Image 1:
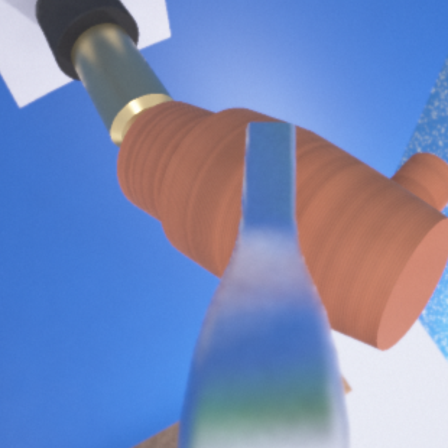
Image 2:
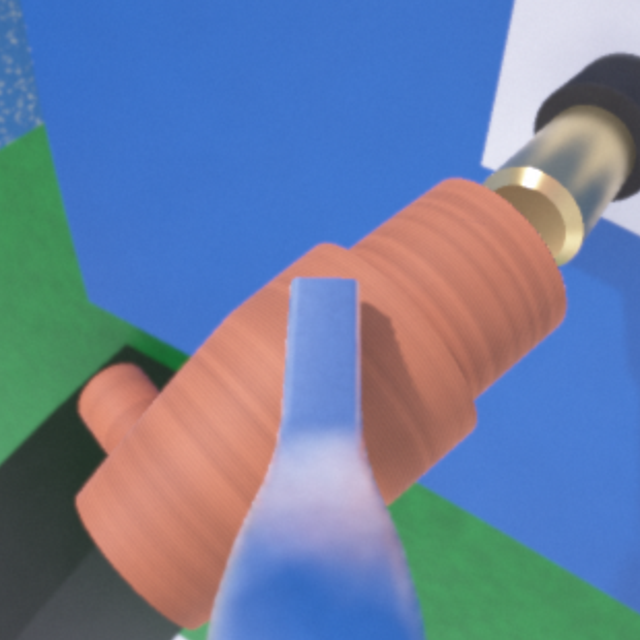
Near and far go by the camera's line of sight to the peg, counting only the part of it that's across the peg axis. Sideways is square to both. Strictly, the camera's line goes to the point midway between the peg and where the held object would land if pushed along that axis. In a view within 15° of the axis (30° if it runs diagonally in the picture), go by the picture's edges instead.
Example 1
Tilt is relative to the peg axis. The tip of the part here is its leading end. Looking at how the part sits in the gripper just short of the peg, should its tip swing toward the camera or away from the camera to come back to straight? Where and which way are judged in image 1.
Its tip should swing 16° toward the camera.

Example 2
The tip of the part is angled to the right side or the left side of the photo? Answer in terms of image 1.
It is angled to the left side.

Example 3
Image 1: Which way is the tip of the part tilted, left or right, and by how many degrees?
Left, 20 degrees

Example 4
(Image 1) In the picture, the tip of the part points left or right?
left
